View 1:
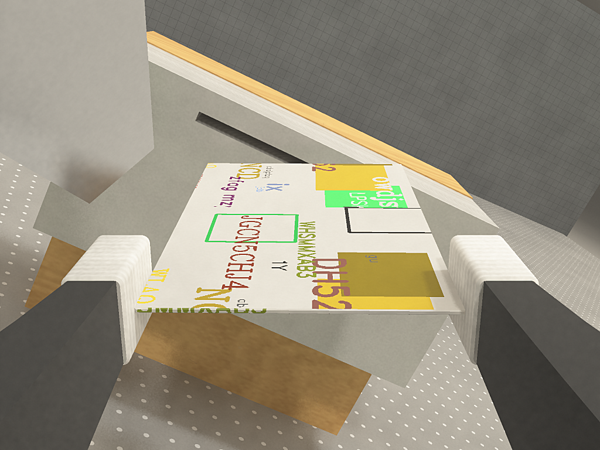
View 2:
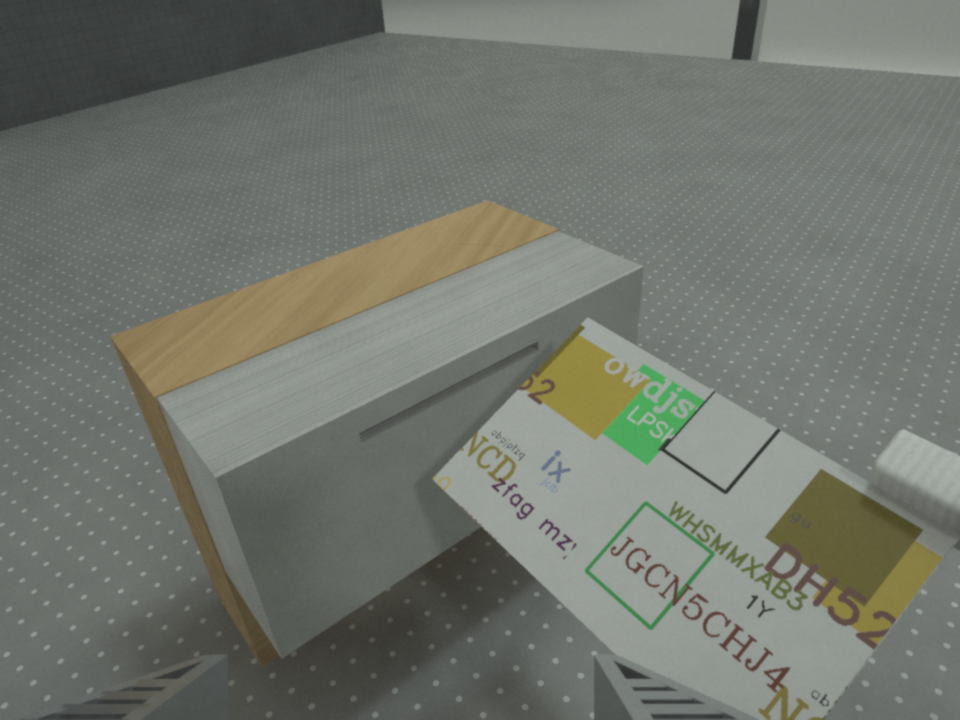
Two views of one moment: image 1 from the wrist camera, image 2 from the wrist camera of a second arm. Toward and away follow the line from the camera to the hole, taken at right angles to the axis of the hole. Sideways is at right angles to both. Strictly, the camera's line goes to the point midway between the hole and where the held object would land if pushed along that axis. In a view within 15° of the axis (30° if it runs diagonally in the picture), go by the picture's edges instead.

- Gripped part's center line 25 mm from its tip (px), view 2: x=589, y=454
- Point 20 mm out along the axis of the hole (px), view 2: x=509, y=426
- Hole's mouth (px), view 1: x=283, y=156

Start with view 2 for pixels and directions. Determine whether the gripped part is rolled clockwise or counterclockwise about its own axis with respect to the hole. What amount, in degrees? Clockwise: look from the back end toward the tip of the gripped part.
26 degrees counterclockwise

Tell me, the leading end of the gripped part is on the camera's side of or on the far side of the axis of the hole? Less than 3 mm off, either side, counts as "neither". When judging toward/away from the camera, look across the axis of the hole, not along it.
neither

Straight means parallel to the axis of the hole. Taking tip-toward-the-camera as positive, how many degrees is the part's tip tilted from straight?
3 degrees

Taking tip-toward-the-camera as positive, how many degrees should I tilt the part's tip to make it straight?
-3 degrees
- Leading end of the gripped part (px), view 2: x=512, y=396
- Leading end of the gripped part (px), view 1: x=304, y=164
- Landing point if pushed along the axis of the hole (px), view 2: x=472, y=369
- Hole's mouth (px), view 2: x=456, y=388
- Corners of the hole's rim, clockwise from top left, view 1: x=199, y=111, x=368, y=191, x=363, y=200, x=195, y=121

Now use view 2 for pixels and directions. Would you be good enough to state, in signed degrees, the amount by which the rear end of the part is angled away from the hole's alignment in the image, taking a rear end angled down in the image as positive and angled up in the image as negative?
+2°

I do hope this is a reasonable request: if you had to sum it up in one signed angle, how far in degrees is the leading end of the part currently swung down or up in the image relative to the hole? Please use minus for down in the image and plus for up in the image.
+2°
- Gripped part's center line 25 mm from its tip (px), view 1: x=303, y=193
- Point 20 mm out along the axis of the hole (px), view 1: x=282, y=171
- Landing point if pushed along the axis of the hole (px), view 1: x=303, y=154
